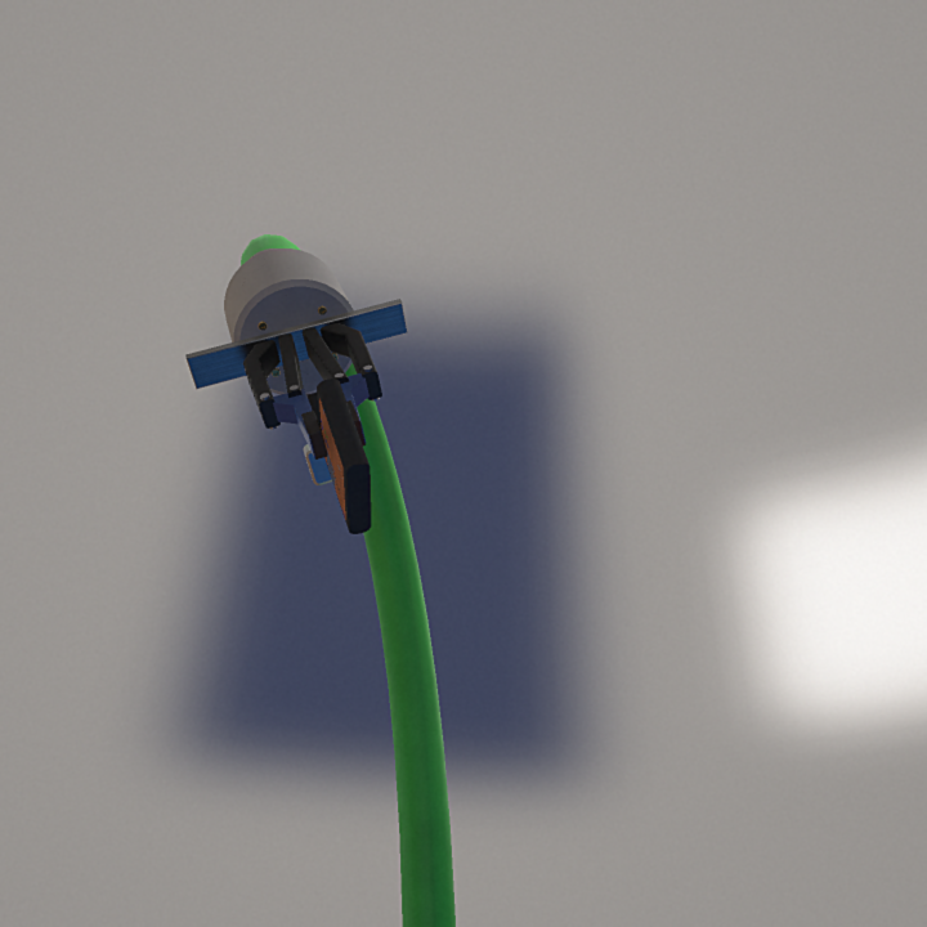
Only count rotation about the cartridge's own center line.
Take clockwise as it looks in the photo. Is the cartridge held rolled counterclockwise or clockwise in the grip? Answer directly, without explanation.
Clockwise
